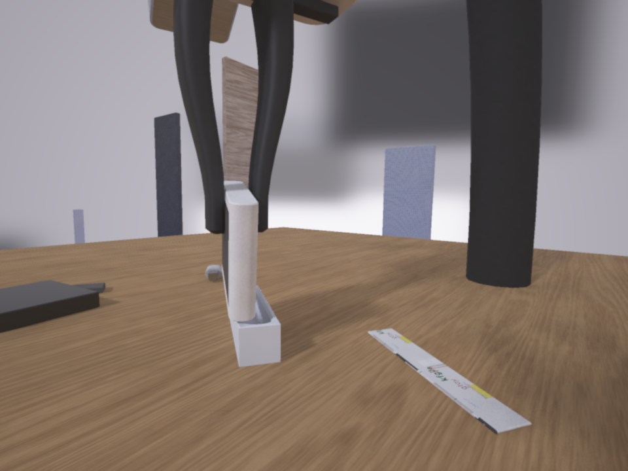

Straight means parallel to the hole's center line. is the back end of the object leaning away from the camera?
no
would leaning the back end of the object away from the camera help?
yes
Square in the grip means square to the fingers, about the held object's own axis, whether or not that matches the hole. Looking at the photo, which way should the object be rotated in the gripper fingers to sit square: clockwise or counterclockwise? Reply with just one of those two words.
counterclockwise
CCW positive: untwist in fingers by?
+12°
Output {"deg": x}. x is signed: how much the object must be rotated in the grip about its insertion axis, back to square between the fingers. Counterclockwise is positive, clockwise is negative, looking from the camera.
{"deg": 12}
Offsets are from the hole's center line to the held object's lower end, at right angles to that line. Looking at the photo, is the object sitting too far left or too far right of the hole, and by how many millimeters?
Too far left, 7.3 mm
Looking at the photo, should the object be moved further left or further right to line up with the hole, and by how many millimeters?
Further right, 7.3 mm
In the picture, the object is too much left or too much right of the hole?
Too much left
